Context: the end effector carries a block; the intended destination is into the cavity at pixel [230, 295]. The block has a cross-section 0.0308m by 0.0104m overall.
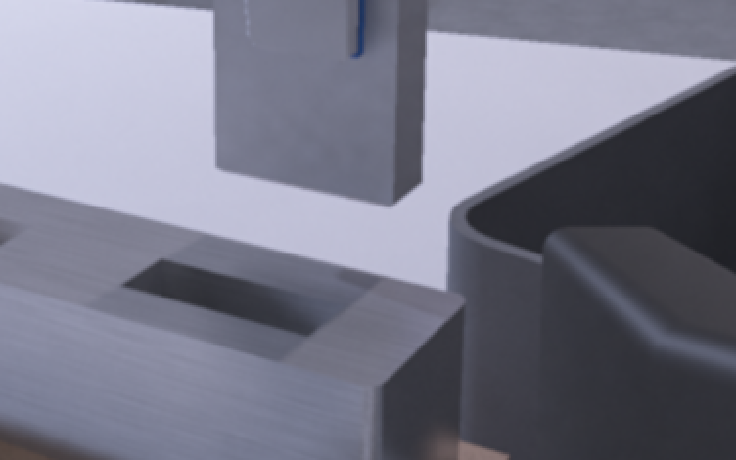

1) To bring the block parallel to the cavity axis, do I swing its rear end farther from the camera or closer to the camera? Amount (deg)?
0 degrees
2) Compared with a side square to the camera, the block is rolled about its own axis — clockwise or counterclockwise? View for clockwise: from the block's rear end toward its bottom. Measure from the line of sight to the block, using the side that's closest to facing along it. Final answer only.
clockwise
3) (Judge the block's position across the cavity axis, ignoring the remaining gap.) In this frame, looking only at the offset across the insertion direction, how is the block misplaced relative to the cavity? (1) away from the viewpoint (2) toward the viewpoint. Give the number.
1
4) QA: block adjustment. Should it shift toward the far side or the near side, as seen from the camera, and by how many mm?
Near side, 19.7 mm
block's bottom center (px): (317, 179)
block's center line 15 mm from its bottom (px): (317, 89)
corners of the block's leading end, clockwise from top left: (222, 171), (249, 154), (415, 188), (390, 208)
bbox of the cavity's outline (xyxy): [119, 258, 345, 337]
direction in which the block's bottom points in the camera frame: [0.02, 0.95, 0.30]
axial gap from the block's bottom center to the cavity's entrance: 10.4 mm
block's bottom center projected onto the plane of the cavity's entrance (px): (316, 241)
